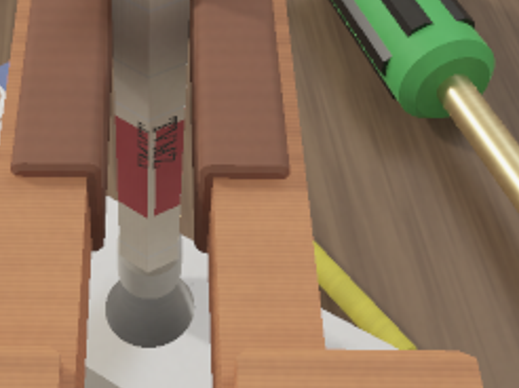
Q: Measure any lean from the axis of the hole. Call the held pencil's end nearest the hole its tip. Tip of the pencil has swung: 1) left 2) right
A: 1
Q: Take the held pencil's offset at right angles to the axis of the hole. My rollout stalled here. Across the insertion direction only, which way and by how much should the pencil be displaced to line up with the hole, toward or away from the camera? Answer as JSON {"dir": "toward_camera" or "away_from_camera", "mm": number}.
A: {"dir": "toward_camera", "mm": 3.9}
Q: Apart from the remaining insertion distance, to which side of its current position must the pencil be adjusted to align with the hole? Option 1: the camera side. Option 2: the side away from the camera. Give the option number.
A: 1
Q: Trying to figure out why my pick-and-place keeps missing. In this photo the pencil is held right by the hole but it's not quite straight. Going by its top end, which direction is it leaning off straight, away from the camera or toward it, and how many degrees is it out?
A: Toward the camera, 9°
